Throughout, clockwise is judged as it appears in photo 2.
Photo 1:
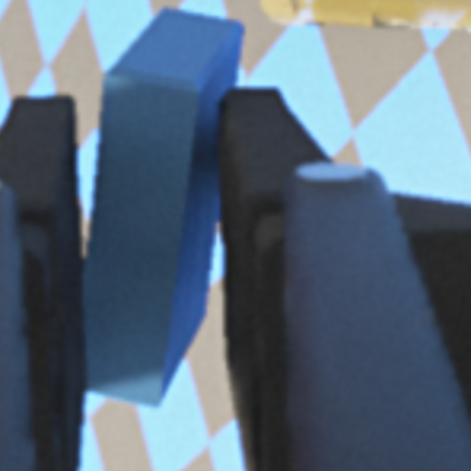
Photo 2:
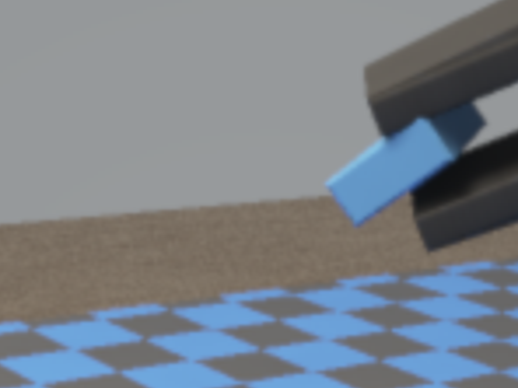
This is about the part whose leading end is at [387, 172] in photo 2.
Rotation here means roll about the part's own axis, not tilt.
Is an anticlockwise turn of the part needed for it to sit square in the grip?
no
